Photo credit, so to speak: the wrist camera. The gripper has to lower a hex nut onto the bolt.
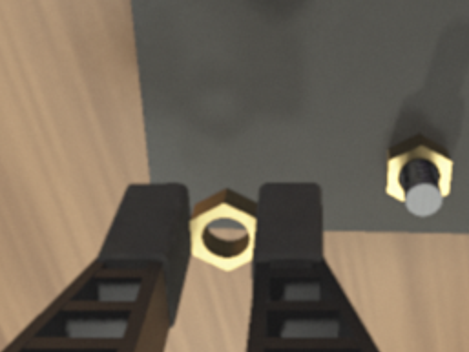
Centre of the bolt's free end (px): (423, 200)
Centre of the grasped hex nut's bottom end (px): (228, 219)
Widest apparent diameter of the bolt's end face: 39 px
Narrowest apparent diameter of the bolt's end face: 33 px
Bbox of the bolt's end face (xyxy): [404, 183, 443, 216]
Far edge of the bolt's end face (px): (422, 217)
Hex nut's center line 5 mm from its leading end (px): (225, 237)
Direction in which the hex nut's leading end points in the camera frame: [0.00, -0.49, 0.87]
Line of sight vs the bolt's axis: 30°
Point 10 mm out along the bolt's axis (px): (430, 235)
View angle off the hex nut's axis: 31°
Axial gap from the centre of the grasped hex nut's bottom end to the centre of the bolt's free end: 5.0 mm
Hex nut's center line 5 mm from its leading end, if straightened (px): (224, 237)
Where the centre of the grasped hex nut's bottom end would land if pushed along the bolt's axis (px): (232, 203)
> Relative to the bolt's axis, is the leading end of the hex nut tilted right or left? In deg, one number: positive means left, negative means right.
2
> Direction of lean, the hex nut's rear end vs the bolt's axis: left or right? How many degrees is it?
2° right
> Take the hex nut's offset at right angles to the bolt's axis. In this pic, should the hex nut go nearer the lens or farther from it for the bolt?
Nearer
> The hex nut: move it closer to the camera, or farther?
Closer
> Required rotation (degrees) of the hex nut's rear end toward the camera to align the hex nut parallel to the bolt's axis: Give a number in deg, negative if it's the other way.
0
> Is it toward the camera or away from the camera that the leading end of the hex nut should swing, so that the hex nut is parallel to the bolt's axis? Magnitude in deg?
0°
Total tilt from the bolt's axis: 2°
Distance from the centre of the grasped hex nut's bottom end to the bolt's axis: 28.9 mm
